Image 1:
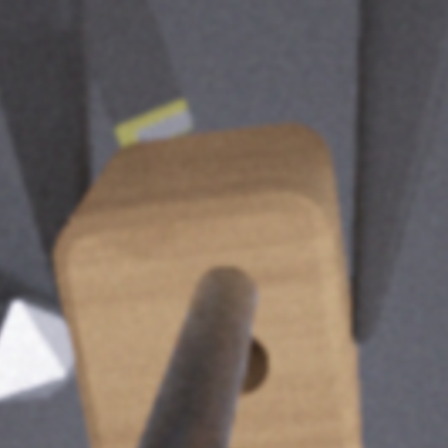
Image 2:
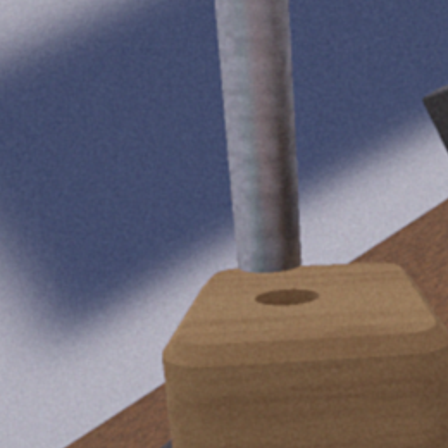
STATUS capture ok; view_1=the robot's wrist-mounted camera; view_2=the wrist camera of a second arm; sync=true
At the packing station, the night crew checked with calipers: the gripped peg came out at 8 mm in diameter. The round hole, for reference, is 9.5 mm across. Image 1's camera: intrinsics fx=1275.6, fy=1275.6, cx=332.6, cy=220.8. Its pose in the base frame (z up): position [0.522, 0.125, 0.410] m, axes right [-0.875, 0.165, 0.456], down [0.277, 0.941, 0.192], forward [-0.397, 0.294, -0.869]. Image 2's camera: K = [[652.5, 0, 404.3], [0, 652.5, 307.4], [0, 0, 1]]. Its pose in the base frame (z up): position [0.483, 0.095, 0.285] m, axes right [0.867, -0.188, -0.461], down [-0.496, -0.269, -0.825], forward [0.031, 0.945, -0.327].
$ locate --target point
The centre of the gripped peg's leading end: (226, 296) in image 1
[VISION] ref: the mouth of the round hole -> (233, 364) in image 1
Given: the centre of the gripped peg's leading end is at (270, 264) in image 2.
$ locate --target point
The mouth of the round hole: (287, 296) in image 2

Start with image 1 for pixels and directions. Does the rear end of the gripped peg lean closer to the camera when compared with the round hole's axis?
yes
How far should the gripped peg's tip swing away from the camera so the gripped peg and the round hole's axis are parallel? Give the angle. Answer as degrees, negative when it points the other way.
-2.6
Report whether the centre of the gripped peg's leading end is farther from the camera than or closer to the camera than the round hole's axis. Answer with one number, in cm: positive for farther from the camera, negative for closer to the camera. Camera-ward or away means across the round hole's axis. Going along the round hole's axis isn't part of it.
-1.20
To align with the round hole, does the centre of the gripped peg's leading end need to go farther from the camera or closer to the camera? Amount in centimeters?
farther, 1.20 cm
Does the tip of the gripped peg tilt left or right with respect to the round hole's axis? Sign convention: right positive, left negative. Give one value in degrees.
1.0
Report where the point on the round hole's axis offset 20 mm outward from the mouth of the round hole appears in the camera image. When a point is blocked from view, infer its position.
(221, 434)
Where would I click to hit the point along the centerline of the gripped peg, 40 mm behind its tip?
(188, 431)
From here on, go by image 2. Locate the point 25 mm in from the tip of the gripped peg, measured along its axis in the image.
(255, 51)
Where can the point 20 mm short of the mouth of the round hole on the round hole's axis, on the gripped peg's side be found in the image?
(278, 157)
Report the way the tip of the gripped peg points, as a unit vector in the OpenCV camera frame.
[0.00, 0.95, 0.32]
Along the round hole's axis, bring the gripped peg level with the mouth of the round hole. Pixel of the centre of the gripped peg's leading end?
(274, 321)
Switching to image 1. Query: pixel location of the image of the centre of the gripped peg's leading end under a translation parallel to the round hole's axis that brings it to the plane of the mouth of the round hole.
(230, 275)
